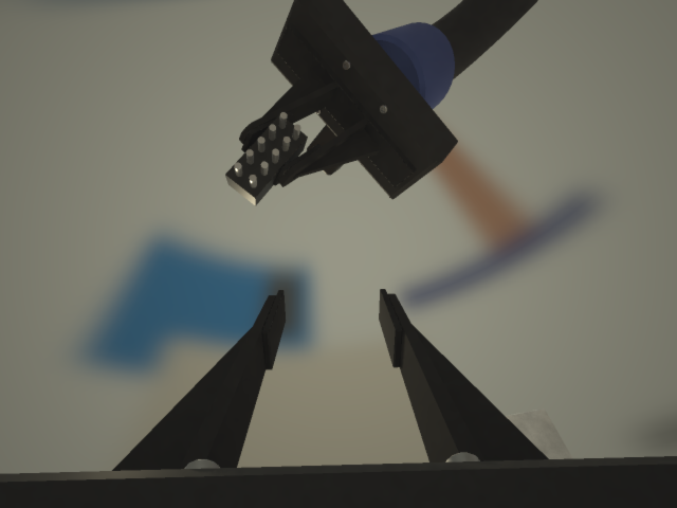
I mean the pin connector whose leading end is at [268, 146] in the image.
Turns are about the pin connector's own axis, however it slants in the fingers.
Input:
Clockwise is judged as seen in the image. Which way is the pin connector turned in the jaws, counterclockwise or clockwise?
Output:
Counterclockwise
